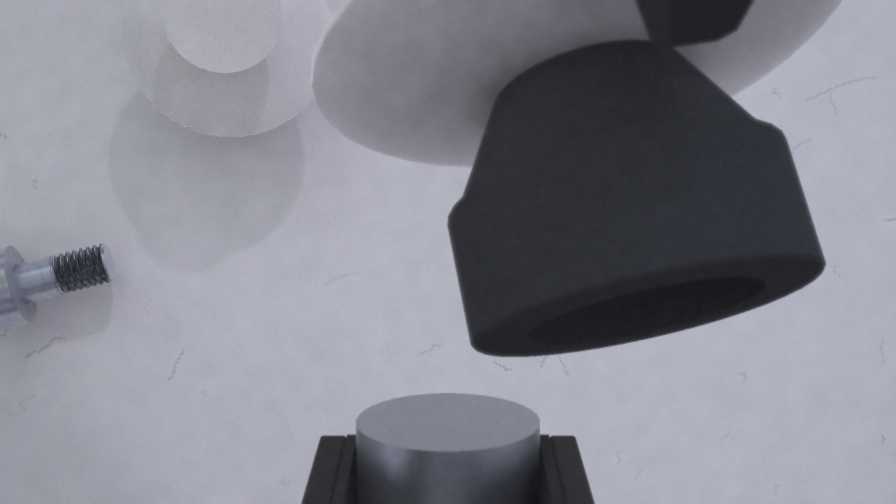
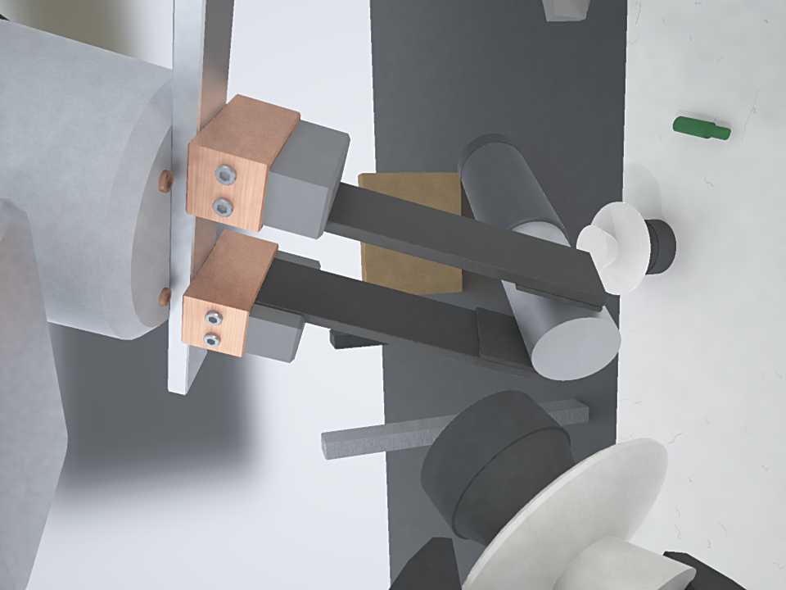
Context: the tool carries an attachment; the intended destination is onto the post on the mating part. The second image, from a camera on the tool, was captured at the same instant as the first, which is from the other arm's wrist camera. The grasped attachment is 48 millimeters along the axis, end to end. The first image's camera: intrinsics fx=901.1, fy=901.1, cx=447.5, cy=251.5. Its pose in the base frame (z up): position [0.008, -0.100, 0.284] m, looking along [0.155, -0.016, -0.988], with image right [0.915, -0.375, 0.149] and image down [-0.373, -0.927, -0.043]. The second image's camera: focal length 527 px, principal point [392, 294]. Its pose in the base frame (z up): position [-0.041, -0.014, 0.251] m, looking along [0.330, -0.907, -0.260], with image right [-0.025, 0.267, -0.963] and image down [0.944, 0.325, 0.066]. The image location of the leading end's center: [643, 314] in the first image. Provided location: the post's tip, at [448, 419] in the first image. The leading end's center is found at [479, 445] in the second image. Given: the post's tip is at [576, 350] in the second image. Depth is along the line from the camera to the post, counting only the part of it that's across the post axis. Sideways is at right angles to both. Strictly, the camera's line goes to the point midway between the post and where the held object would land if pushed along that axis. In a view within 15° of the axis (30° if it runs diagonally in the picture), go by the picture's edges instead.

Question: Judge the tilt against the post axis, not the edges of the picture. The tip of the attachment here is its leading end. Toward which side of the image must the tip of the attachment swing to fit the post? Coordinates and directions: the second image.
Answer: Right
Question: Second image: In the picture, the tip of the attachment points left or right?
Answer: left
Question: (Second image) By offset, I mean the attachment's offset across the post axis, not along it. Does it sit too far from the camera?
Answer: Yes.
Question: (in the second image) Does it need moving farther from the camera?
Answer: No.
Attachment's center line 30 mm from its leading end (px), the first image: [576, 48]
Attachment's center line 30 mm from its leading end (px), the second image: [567, 547]
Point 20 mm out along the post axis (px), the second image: [604, 412]
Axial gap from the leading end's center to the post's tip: 18.6 mm
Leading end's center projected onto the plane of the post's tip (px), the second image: [465, 387]
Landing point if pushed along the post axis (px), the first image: [638, 493]
